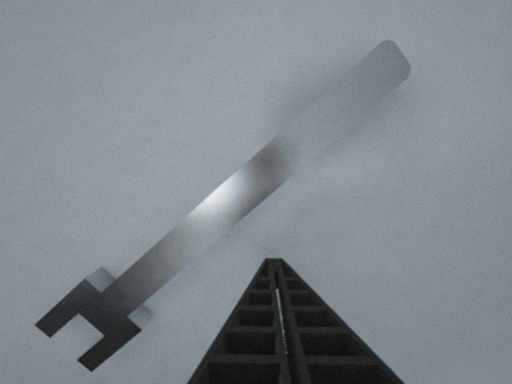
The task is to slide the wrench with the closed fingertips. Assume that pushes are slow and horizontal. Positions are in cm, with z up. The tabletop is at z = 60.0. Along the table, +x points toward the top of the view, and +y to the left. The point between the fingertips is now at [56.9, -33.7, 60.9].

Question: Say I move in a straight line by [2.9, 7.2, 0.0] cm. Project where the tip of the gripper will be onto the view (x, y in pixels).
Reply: [157, 222]

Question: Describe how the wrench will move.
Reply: It slides along with almost no turn.
